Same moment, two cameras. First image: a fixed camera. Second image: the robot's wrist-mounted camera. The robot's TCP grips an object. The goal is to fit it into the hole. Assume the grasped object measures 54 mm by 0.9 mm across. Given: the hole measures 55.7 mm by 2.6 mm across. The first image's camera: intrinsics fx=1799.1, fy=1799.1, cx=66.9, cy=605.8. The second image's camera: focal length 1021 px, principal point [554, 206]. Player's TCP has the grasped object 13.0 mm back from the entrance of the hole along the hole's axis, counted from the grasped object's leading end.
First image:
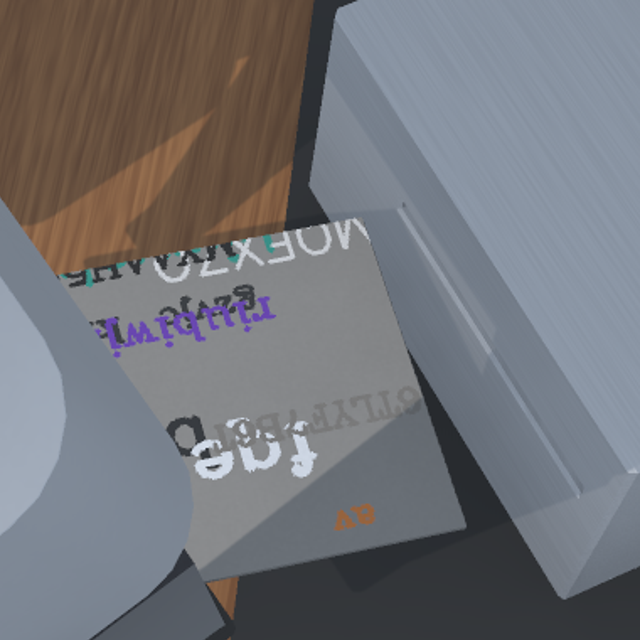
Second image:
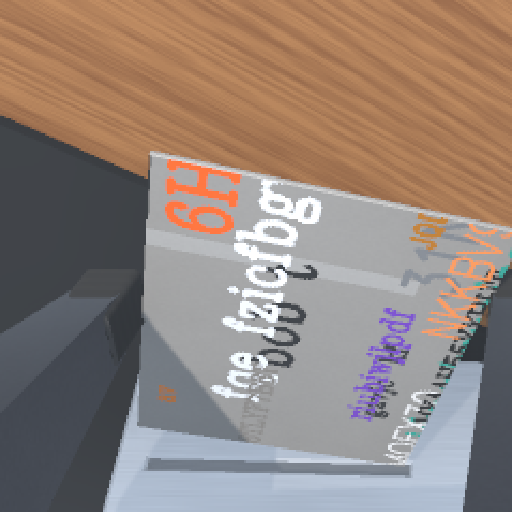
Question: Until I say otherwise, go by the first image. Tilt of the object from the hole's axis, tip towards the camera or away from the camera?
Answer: towards

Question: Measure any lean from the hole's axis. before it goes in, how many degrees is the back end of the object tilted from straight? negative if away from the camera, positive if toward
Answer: -2°

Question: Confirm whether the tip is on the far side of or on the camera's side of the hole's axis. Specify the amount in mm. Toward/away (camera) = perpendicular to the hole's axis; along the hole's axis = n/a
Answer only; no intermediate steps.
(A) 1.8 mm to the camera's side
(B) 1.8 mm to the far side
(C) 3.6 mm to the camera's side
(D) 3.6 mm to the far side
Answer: A

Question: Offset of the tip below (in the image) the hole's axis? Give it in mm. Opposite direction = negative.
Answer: -0.8

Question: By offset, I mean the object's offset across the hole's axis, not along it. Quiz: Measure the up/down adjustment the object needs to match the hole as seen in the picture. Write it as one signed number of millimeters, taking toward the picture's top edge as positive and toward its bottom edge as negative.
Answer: -0.8 mm

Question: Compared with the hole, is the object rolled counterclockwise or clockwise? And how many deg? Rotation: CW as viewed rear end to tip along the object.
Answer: clockwise, 2°

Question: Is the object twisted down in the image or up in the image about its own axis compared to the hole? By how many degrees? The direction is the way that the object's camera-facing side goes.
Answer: down, 2°

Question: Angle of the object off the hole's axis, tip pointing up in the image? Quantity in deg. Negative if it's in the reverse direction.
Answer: -11
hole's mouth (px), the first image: [486, 342]
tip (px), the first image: [413, 367]
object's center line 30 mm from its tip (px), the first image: [222, 405]
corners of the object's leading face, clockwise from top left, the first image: [365, 224], [464, 517], [463, 520], [364, 227]
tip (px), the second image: [275, 445]
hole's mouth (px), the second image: [280, 465]
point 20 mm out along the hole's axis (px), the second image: [273, 419]
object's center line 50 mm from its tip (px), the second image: [309, 321]
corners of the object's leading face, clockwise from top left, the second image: [145, 423], [397, 461], [397, 465], [144, 427]
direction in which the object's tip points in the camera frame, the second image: [-0.32, 0.59, 0.74]
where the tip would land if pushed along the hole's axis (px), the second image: [279, 474]
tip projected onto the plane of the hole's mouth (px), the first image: [488, 335]
